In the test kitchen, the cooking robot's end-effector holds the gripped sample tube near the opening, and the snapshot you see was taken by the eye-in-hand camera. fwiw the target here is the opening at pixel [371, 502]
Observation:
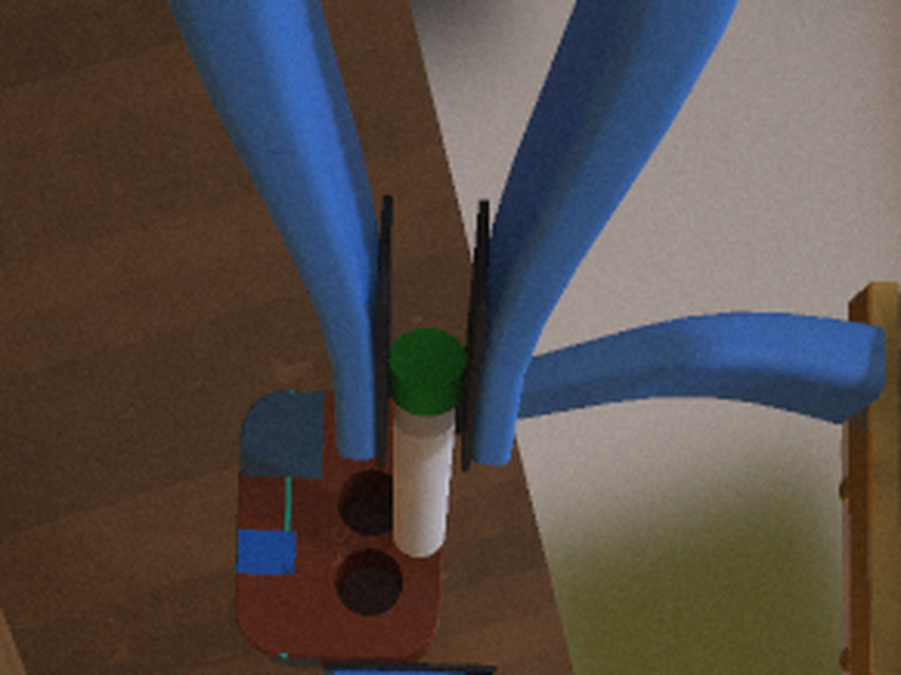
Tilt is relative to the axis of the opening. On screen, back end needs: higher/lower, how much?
Lower, 22°
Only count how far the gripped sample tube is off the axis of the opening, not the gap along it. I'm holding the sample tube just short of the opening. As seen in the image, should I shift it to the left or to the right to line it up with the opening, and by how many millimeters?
To the left, 8 mm
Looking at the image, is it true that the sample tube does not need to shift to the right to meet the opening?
Yes
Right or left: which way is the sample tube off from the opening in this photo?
It's off to the right.
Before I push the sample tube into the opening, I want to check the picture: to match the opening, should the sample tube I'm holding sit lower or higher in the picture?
higher
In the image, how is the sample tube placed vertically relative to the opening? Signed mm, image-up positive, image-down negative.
-7 mm
